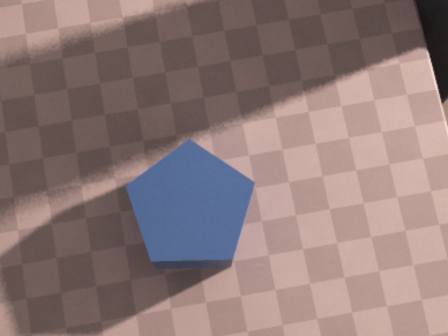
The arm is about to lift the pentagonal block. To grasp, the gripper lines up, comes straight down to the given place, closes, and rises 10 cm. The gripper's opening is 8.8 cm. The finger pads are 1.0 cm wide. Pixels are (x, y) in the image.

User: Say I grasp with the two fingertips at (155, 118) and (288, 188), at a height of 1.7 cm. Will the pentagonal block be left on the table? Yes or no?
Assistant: Yes
